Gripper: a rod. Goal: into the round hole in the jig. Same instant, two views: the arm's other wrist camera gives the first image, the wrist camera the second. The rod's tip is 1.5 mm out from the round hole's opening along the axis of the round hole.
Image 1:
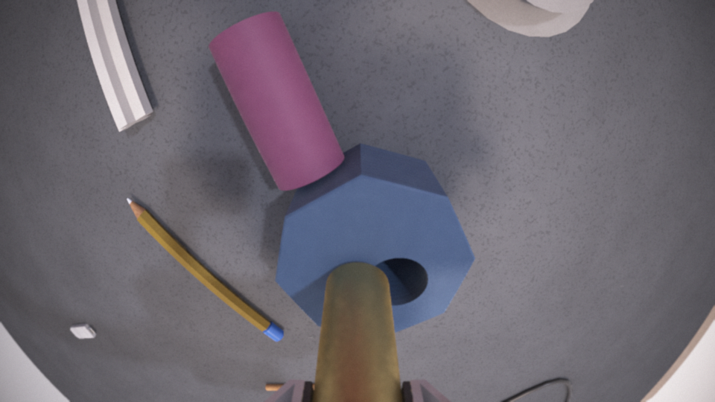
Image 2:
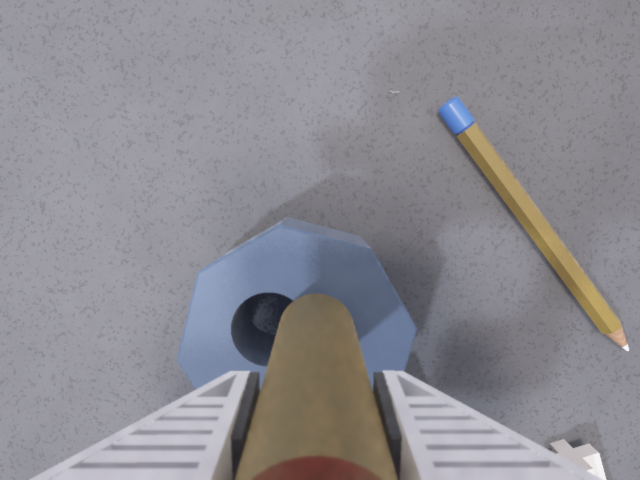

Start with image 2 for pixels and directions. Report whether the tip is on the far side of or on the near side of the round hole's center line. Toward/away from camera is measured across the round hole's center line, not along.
Near side
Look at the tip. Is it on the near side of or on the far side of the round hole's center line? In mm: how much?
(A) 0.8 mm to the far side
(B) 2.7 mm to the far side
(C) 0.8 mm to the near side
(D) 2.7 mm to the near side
D
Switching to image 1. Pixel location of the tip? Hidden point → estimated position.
(357, 287)
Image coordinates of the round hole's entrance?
(396, 283)
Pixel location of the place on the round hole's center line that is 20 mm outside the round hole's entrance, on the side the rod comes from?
(402, 323)
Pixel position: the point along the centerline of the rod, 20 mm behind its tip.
(357, 328)
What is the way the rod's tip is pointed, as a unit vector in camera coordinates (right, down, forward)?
[0.00, -0.43, 0.90]
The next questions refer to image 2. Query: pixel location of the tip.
(316, 330)
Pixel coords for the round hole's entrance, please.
(269, 329)
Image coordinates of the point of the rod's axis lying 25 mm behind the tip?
(316, 363)
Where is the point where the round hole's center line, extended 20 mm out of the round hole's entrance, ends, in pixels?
(260, 354)
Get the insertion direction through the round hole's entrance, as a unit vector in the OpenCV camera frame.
[-0.01, -0.11, 0.99]
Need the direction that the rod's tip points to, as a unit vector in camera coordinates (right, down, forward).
[-0.01, -0.11, 0.99]
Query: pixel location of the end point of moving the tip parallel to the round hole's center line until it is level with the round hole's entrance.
(316, 328)
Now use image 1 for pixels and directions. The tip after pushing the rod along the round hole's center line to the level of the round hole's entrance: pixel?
(357, 284)
